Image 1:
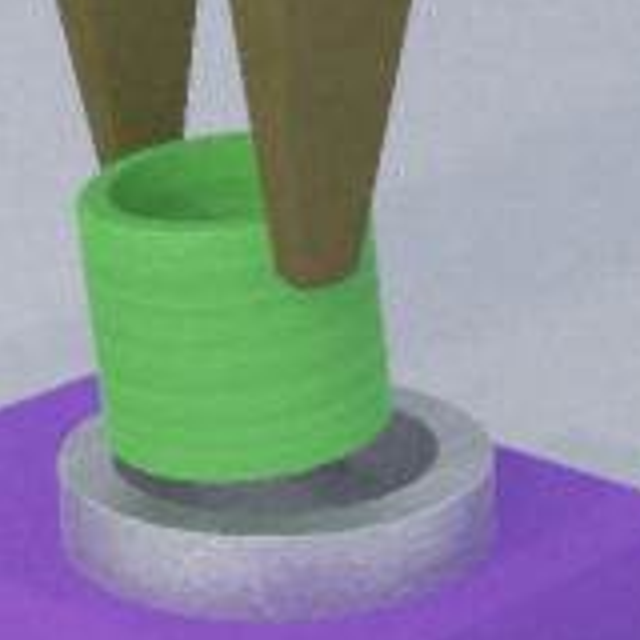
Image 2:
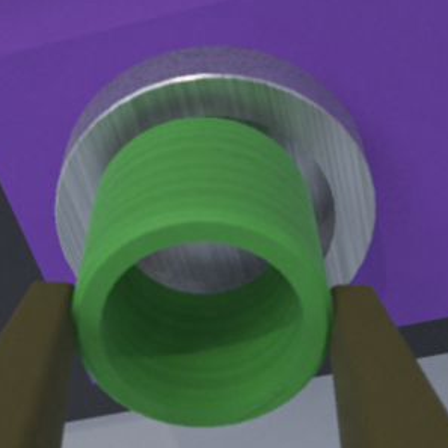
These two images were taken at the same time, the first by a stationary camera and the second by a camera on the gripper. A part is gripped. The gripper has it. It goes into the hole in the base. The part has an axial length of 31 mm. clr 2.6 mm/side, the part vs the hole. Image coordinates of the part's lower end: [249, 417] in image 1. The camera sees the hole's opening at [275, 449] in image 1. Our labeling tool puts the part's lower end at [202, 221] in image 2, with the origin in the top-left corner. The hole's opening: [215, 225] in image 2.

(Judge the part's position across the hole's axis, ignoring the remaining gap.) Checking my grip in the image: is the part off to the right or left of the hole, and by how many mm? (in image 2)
Left, 2 mm
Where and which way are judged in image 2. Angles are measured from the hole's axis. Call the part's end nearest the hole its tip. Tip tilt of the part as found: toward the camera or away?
As found, the tip is tilted 6° away from the camera.
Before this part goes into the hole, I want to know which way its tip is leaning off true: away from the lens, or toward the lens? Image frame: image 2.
Away from the lens
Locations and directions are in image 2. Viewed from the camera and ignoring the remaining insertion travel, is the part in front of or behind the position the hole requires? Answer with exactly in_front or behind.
in_front
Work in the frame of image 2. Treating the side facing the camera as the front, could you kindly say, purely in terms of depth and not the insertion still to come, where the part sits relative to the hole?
In front of it
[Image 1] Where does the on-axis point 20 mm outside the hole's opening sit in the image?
[270, 294]
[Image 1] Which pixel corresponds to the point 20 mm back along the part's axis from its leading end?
[230, 264]
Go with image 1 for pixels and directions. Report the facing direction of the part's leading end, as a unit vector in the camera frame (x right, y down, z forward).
[0.13, 0.93, 0.33]
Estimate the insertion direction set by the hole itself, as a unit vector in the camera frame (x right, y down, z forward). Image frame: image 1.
[0.04, 0.96, 0.29]
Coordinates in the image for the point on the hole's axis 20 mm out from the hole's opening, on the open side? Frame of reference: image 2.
[216, 300]
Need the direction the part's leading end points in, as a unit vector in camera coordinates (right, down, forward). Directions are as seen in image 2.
[-0.01, -0.57, 0.82]
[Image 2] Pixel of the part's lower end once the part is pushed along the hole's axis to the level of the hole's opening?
[203, 201]
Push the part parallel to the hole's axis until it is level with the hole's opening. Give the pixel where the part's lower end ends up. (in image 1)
[251, 463]
